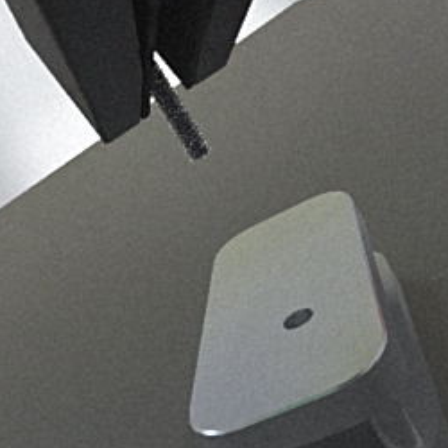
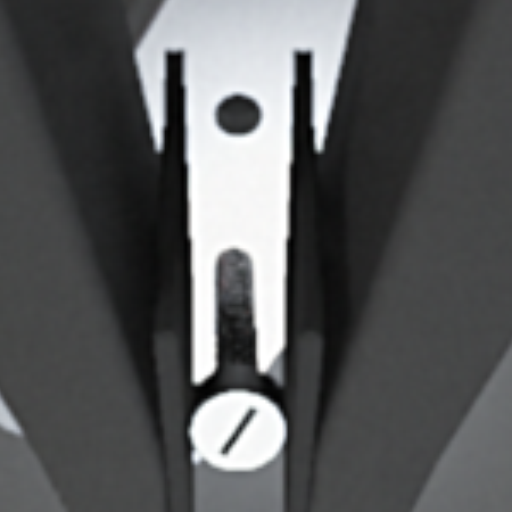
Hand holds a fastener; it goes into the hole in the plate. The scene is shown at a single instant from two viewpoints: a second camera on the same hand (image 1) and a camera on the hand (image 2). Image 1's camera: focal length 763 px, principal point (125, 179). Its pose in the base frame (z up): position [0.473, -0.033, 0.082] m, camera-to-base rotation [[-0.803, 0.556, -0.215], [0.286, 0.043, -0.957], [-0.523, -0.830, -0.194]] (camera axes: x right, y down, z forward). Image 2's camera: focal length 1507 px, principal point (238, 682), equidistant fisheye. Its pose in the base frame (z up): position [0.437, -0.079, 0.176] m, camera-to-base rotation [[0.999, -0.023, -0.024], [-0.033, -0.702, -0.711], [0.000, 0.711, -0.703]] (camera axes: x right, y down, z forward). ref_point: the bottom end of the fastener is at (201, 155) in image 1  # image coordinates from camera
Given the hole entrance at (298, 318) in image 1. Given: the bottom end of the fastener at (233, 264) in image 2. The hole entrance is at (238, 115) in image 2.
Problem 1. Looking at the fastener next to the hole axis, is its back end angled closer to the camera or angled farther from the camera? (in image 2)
Closer
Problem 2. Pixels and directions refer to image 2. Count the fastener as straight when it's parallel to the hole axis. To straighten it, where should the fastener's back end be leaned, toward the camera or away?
It should be leaned away from the camera.
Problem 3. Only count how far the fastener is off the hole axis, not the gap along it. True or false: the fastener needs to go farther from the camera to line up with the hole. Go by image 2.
False
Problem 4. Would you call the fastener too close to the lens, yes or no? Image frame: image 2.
No
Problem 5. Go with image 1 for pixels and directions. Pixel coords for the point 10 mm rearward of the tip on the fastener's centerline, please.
(168, 102)
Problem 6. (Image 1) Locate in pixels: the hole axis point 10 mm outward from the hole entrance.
(268, 270)
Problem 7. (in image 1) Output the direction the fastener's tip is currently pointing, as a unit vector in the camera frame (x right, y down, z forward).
[0.53, 0.82, 0.23]
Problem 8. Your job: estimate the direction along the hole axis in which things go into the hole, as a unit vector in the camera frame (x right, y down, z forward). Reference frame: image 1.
[0.52, 0.83, 0.19]
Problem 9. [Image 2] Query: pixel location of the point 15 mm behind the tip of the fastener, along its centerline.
(236, 347)
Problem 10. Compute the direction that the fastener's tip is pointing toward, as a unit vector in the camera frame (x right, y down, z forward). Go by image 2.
[-0.02, -0.69, 0.73]
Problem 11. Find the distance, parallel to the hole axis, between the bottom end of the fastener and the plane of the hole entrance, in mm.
32.3 mm
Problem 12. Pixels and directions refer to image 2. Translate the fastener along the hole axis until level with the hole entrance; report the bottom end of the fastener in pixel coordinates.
(234, 120)
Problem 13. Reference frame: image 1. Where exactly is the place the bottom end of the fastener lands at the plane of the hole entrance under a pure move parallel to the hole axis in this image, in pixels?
(297, 316)
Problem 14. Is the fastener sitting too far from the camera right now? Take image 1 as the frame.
Yes
